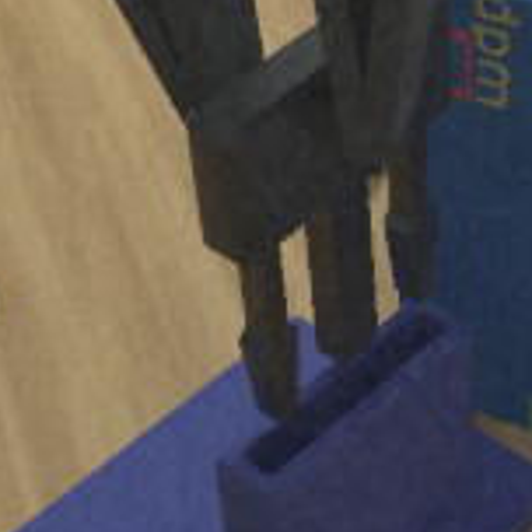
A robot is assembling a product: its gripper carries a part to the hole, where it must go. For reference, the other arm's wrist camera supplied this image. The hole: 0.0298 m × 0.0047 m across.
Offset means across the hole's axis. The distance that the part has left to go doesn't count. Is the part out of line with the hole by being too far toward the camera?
No
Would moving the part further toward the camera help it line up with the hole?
Yes
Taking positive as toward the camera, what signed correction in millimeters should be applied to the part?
+4 mm
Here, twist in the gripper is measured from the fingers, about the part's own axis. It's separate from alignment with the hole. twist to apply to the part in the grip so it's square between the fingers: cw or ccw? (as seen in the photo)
ccw
